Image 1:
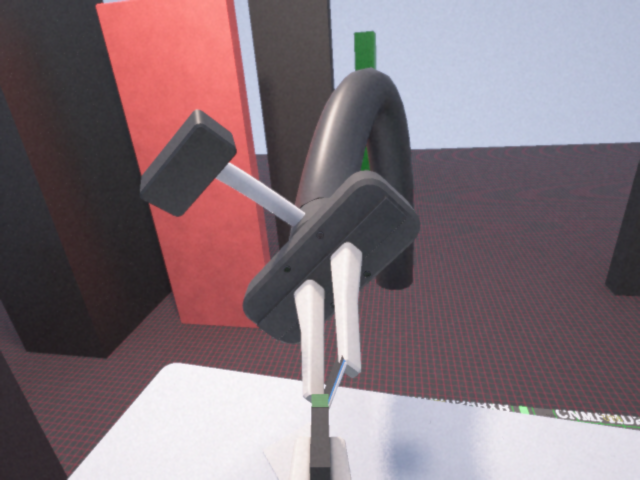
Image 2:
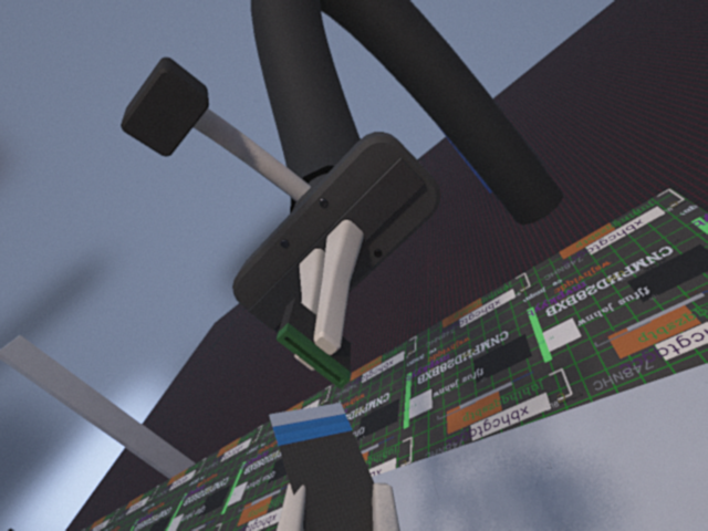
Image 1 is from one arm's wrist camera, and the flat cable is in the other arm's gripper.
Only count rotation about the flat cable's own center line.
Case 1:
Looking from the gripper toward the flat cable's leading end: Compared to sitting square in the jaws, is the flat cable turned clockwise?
Yes
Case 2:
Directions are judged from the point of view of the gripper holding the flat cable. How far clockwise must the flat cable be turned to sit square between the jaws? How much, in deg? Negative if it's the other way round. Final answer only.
-25
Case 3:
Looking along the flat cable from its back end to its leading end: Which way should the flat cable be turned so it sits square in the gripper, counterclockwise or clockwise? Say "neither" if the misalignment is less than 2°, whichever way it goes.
Counterclockwise
